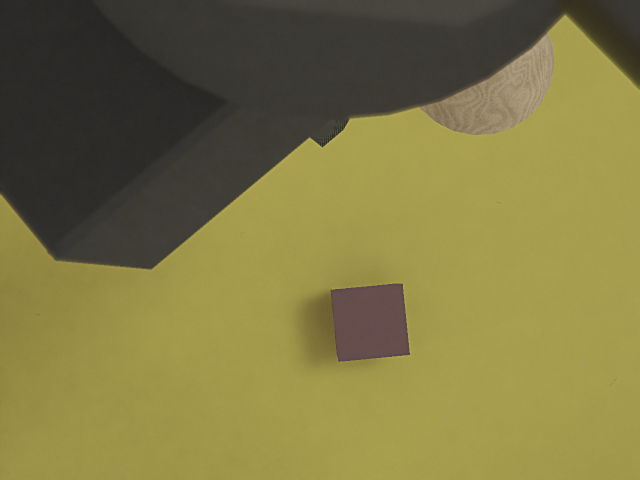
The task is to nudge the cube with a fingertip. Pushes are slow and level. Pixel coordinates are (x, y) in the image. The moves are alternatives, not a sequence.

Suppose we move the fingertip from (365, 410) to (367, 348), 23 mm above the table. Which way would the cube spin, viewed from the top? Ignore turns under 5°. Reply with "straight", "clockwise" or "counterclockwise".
straight

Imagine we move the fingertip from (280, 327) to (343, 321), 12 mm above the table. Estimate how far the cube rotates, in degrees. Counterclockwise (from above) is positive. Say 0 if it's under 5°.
0

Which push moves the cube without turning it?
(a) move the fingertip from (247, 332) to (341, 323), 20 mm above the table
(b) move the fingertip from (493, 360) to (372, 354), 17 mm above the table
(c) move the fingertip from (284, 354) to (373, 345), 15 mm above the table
(a)
